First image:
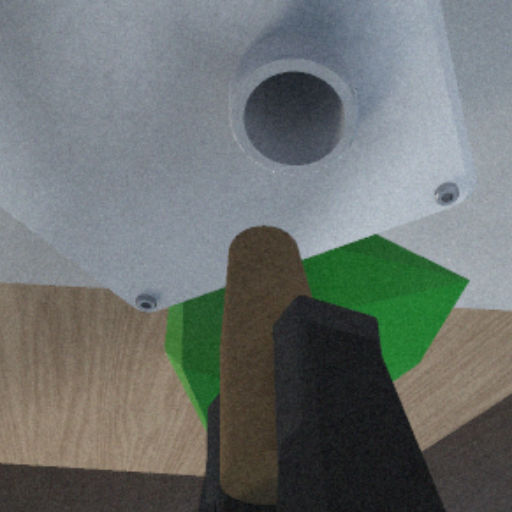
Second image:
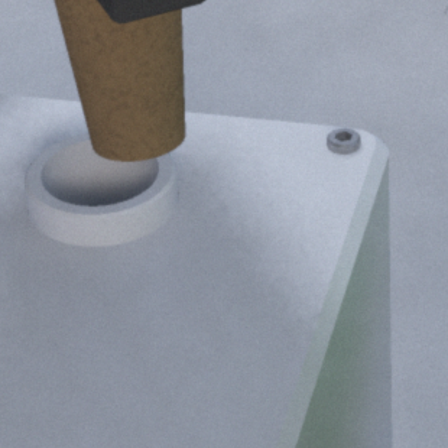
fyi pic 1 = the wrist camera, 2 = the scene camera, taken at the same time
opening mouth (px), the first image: (295, 122)
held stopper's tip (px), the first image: (264, 254)
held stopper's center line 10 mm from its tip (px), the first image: (268, 303)
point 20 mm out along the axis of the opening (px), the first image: (302, 231)
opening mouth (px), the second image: (99, 171)
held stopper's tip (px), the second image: (138, 139)
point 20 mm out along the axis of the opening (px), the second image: (85, 29)
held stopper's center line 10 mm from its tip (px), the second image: (127, 58)
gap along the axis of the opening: 13 mm
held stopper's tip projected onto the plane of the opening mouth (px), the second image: (146, 229)
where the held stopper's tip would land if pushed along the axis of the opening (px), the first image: (262, 193)
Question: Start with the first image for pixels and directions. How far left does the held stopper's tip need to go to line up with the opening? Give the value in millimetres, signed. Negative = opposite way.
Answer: -5
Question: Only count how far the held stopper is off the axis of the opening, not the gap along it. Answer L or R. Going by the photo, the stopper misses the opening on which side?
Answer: L
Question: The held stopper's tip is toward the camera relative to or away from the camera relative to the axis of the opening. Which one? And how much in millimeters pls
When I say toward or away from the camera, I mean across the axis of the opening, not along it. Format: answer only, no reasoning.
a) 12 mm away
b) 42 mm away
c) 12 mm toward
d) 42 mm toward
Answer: a
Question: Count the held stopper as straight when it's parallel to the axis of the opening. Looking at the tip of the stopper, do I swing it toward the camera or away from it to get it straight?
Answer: Toward
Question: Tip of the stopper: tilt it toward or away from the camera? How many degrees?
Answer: Toward, 7°
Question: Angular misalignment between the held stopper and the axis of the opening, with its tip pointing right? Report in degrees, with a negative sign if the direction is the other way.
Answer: -3
